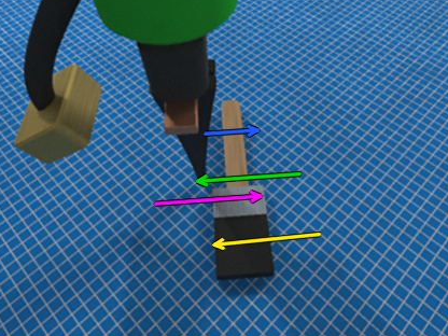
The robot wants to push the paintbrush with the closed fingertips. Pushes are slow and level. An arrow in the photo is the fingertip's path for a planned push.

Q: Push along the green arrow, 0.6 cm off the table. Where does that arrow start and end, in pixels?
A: From (299, 173) to (197, 181)

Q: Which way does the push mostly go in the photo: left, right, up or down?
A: left

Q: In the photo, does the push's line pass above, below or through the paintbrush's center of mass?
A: Above it

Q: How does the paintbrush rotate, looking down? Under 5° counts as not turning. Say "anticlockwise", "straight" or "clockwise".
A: anticlockwise
